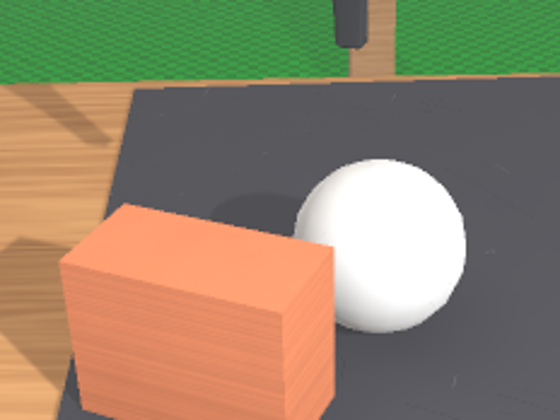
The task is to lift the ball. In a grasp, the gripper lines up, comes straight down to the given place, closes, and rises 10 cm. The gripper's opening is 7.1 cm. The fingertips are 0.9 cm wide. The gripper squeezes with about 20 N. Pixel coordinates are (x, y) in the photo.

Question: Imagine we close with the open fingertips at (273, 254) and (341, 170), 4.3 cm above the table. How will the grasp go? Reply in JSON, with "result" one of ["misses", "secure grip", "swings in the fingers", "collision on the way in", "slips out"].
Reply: {"result": "slips out"}
